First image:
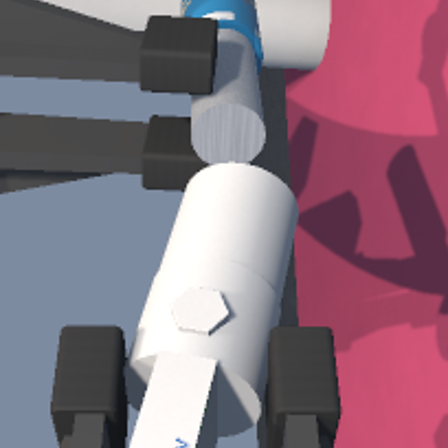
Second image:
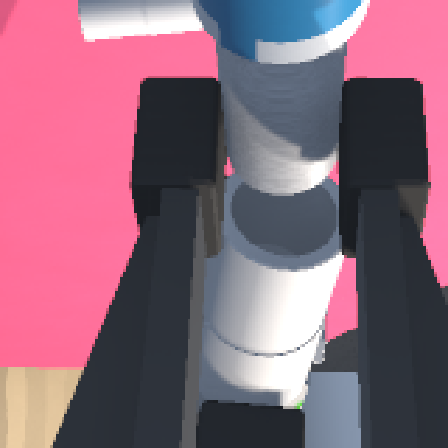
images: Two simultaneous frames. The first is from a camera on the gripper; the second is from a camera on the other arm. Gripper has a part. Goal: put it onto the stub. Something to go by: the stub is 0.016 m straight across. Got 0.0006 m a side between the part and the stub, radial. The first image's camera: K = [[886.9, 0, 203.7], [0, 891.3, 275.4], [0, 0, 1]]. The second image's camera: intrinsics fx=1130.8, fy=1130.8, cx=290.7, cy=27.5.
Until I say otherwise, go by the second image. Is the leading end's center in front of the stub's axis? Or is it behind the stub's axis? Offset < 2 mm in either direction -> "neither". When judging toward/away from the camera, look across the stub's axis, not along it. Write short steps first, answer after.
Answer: The second image: leading end at (284,211), stub at (282,143)
The first image: leading end at (241,206), stub at (228,136)
Let g be the gap along the axis, d the offset away from the second image's camera, and s the offset to the right in the second image
s ≈ 0.2 mm
In the second image it looks 10.8 mm out along the axis: 0.47 g - 0.88 d = 10.8
In the first image it looks 13.4 mm out along the axis: 0.52 g + 0.11 d - 0.85 s = 13.4
Solving: g = 25.8 mm, d = 1.5 mm
Final answer: neither
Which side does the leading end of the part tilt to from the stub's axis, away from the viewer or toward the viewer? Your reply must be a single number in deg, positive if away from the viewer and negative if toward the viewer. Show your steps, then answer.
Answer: Leading end at (284,211)
50 mm back along its center line: (243,372)
If it were straight, that would be at (285,318)
The difference has a component of 56.7 px toward the viewer
At about 5.1 px/mm, that's 56.7 / 5.1 = 11.1 mm
Its rear end leans asin(11.1 / 50) = 13° that way, so its leading end points away from the viewer
Final answer: 13
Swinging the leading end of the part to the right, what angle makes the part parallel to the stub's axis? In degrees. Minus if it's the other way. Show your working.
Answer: Leading end at (284,211)
50 mm back along its center line: (243,372)
If it were straight, that would be at (285,318)
The difference has a component of 42.0 px to the left
At about 5.17 px/mm, that's 42.0 / 5.17 = 8.1 mm
Its rear end leans asin(8.1 / 50) = 9° that way, so its leading end points to the right
Final answer: -9
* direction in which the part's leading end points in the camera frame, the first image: [0.21, -0.74, 0.64]
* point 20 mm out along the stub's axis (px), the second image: (283,204)
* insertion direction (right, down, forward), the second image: [0.00, -0.56, -0.83]
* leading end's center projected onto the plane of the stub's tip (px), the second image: (284,133)
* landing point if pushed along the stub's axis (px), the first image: (235,135)
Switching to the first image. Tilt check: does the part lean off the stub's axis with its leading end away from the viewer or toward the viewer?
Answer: toward
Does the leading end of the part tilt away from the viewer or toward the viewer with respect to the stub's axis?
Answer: toward
